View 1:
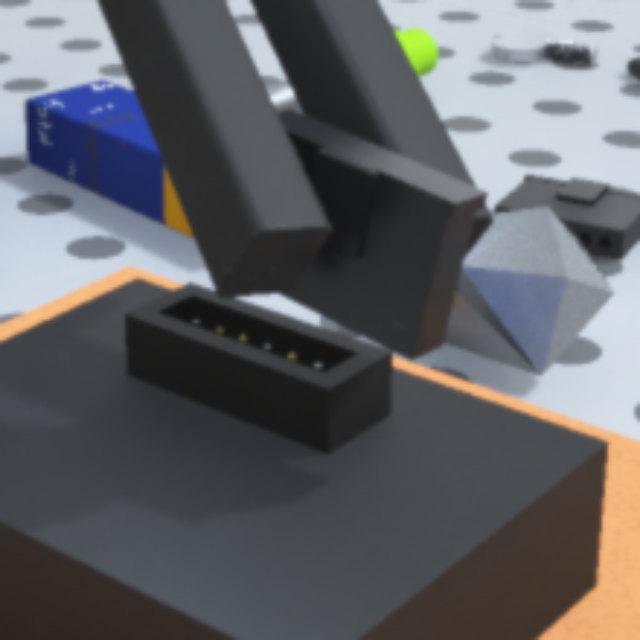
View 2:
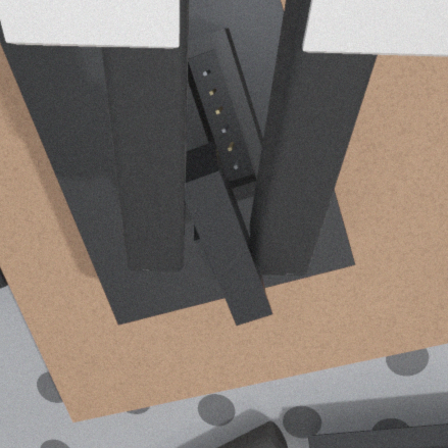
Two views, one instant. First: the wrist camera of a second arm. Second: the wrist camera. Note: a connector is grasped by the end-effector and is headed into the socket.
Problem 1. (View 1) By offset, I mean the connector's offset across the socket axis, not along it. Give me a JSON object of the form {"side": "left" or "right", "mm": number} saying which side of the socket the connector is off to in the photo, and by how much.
{"side": "right", "mm": 10}

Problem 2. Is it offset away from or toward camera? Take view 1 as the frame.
Toward

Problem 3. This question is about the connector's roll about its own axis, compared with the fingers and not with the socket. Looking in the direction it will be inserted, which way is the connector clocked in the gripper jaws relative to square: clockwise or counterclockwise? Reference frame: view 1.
Counterclockwise

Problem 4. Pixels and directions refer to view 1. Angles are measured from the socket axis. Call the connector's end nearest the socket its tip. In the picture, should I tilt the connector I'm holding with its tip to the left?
No

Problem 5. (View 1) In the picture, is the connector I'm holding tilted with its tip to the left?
Yes

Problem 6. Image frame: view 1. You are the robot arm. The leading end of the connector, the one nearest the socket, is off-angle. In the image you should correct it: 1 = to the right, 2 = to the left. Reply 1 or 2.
1
